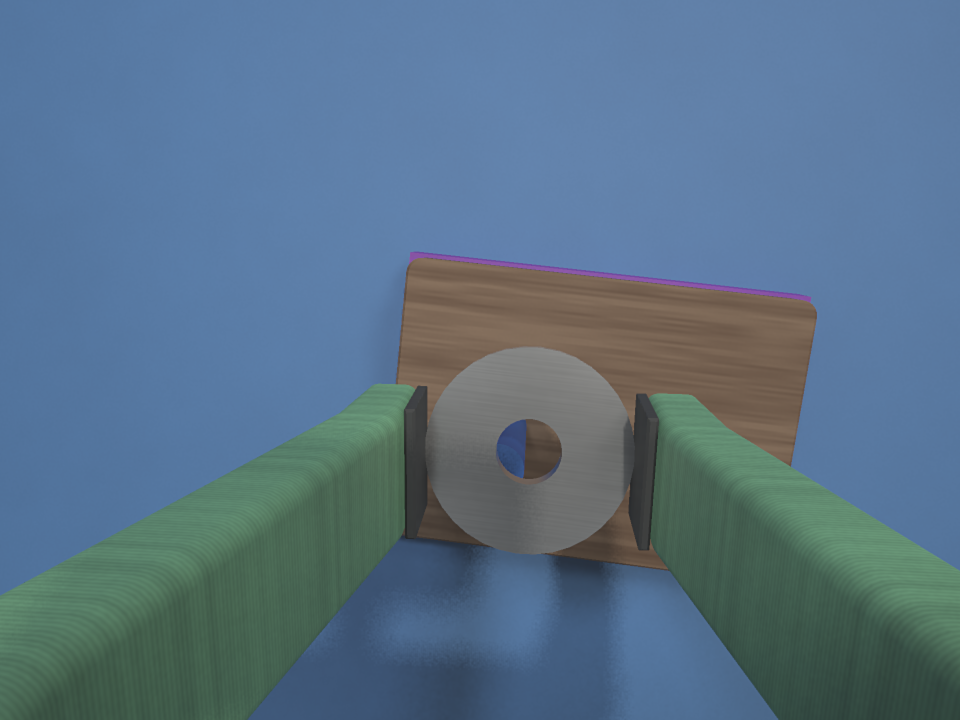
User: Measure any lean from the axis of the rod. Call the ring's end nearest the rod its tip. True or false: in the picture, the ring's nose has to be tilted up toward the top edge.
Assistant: True
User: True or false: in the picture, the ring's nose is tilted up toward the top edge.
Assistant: False
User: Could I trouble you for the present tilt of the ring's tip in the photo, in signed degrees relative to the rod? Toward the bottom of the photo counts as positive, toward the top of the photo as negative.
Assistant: +4°
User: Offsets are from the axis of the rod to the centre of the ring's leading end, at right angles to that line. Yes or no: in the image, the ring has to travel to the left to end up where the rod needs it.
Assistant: Yes
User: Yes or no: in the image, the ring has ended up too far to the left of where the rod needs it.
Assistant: No
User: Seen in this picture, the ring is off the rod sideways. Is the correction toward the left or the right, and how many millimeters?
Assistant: Toward the left, 7 mm
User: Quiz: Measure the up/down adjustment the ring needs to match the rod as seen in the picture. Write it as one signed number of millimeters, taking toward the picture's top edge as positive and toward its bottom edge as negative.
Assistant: -9 mm
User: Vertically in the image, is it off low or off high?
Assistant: High
